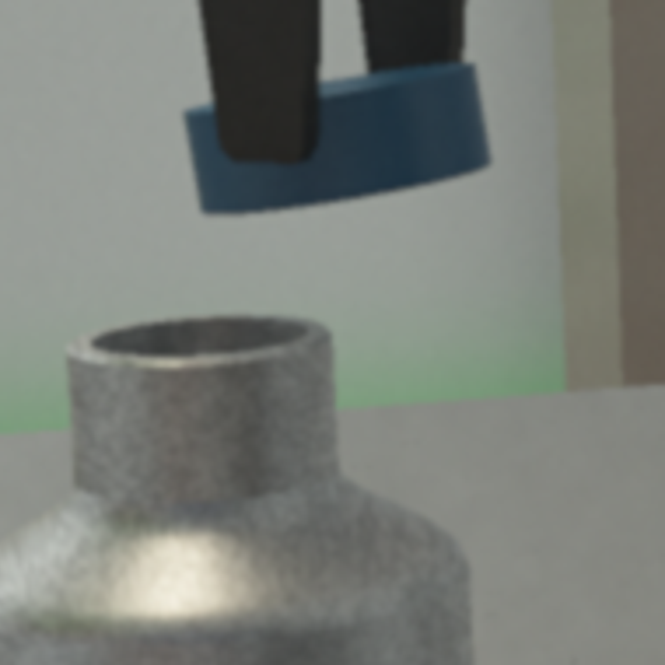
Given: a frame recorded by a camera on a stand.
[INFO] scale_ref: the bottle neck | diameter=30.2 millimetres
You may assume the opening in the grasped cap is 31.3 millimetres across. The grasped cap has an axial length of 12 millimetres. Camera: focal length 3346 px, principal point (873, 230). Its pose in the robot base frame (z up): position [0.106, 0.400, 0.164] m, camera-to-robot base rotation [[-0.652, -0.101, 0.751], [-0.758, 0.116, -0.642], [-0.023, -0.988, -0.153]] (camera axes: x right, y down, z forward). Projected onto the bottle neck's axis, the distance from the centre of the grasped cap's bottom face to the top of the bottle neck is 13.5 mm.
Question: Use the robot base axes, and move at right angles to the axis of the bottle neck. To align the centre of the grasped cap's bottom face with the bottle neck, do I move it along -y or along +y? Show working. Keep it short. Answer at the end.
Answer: Move right ≈ -18.1 mm, along [-0.50, -0.86, 0.00]
Move farther from the camera ≈ -21.5 mm, along [0.86, -0.50, 0.00]
y: -18.1 × -0.86 + -21.5 × -0.5 = 26.3 mm
Answer: +y

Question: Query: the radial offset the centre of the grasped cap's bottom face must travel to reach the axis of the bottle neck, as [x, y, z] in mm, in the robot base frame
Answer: [-9.4, 26.4, 0.0]

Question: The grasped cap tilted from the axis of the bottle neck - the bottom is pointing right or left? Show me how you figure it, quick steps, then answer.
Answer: Bottom at (347, 188)
10 mm back along its center line: (333, 107)
If it were straight, that would be at (343, 106)
The difference has a component of 10.4 px left
At about 8.32 px/mm, that's 10.4 / 8.32 = 1.2 mm
Its rear end leans asin(1.2 / 10) = 7° that way, so its bottom points right
Answer: right

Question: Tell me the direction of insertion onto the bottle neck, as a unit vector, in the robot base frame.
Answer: [0.00, 0.00, -1.00]

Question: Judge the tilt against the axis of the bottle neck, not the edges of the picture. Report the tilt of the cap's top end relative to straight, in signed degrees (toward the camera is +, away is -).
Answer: -3°

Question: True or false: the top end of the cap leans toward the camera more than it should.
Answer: False

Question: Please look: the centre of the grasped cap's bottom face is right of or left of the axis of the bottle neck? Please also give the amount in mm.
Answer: right, 18.1 mm
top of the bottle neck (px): (200, 336)
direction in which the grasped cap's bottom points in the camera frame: [0.15, 0.98, 0.12]
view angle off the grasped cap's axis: 85°
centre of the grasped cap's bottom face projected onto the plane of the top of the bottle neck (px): (352, 297)
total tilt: 8°
